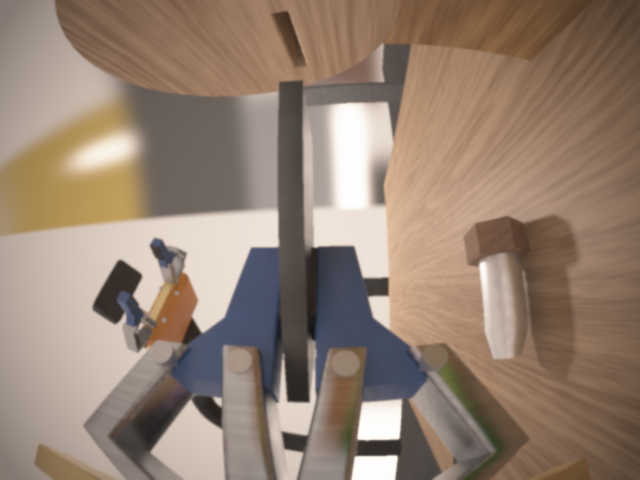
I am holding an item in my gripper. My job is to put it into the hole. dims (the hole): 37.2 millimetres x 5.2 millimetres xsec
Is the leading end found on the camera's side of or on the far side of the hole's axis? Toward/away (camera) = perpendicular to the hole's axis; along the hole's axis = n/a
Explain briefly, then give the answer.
Leading end at [299, 117], hole at [292, 44]
Gap along the axis ≈ 41.2 mm
Pushed straight in, it lands at [298, 1]
Its miss has a component of 41.8 px towards the camera
Scale that way ≈ 1.76 px/mm
Offset = 41.8 / 1.76 = 23.8 mm
=> Camera's side
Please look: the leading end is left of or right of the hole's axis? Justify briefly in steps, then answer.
Leading end at [299, 117], hole at [292, 44]
Gap along the axis ≈ 41.2 mm
Pushed straight in, it lands at [298, 1]
Its miss has a component of 5.8 px right
Scale that way ≈ 2.97 px/mm
Offset = 5.8 / 2.97 = 2.0 mm
=> Right
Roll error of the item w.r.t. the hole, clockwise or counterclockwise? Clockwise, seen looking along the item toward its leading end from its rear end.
Clockwise
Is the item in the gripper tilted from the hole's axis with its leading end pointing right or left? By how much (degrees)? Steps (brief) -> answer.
Leading end at [299, 117]
50 mm back along its center line: [303, 319]
If it were straight, that would be at [306, 317]
The difference has a component of 3.1 px left
At about 4.06 px/mm, that's 3.1 / 4.06 = 0.8 mm
Its rear end leans asin(0.8 / 50) = 1° that way, so its leading end points right
=> 1° right
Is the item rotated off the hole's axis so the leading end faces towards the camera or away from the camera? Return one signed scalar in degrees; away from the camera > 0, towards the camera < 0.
+2
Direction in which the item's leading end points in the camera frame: [-0.02, -1.00, -0.02]
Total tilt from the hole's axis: 2°
